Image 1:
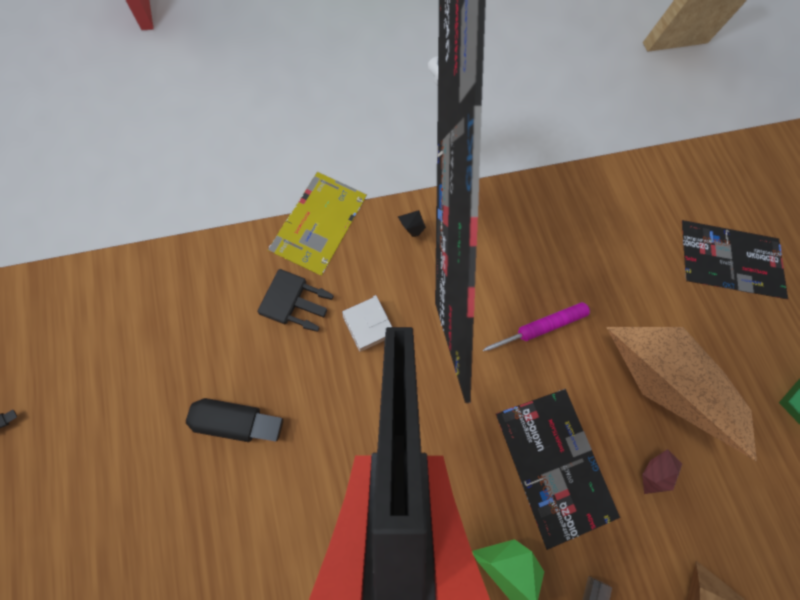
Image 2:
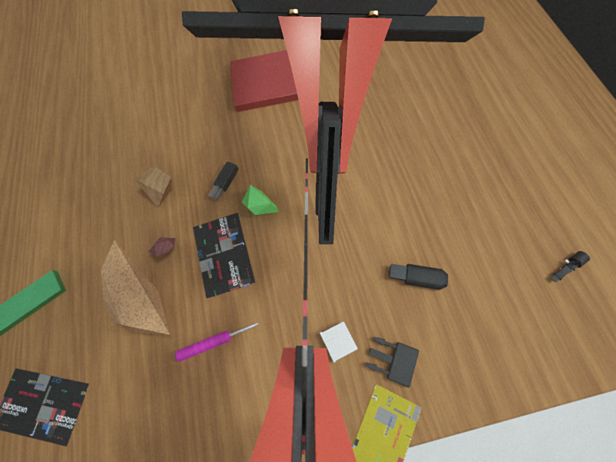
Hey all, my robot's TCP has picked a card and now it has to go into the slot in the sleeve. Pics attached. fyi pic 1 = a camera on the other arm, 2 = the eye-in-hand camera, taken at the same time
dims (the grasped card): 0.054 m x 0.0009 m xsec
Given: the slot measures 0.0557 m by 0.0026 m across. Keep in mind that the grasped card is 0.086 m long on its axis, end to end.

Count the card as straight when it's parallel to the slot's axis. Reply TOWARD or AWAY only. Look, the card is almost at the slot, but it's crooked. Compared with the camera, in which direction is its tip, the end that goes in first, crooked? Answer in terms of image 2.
TOWARD

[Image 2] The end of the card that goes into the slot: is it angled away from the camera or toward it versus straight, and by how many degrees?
Toward the camera, 8°

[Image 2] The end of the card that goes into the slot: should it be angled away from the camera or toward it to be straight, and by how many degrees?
Away from the camera, 8°

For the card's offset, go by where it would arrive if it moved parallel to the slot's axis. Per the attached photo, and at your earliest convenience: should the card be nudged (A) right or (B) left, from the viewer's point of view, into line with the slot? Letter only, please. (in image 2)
A

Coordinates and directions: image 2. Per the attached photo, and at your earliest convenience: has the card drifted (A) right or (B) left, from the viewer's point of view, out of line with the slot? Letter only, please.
B

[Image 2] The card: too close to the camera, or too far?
Too far

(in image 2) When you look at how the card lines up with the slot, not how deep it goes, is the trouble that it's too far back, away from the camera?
Yes
